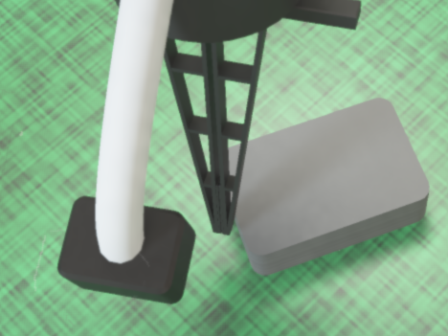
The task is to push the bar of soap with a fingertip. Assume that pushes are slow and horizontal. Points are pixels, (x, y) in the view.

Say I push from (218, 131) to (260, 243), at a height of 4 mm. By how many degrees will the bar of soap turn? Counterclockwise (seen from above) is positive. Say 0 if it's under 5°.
39
